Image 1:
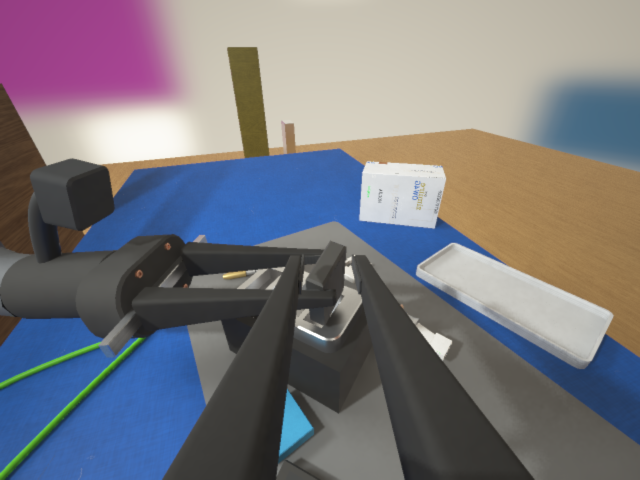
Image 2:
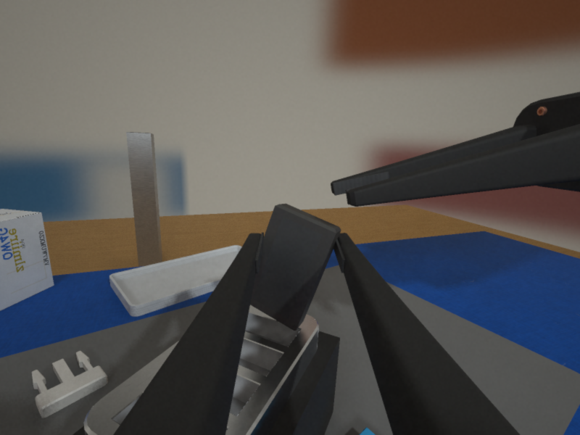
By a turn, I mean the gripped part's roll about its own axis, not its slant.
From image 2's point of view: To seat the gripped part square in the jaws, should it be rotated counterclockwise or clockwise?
counterclockwise
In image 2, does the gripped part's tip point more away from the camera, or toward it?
away
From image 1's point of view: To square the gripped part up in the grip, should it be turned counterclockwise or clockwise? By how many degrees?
23° counterclockwise
